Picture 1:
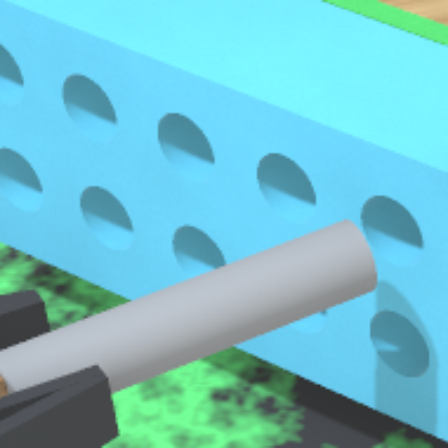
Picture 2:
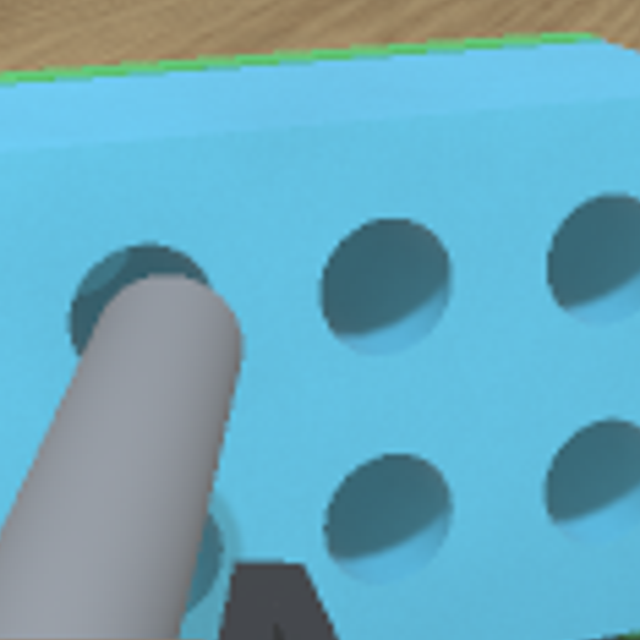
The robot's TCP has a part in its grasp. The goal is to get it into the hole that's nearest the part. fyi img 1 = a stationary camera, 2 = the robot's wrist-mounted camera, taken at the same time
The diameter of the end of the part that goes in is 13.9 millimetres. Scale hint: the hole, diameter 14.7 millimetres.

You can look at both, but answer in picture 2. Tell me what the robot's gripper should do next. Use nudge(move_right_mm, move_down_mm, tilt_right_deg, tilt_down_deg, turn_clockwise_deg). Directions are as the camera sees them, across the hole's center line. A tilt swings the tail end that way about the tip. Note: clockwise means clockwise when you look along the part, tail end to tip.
nudge(0.1, 0.0, 22, -2, 0)
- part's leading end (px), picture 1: [358, 255]
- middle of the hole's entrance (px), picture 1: [392, 231]
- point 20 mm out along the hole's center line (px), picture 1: [323, 281]
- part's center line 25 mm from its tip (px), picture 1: [237, 302]
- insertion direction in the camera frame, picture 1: [0.58, -0.56, 0.59]
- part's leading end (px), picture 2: [169, 346]
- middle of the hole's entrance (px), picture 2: [143, 317]
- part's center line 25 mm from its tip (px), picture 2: [130, 457]
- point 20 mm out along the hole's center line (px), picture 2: [199, 380]
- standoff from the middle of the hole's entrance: 10 mm
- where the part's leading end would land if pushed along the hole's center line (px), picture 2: [142, 316]
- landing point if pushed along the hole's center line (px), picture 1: [391, 231]
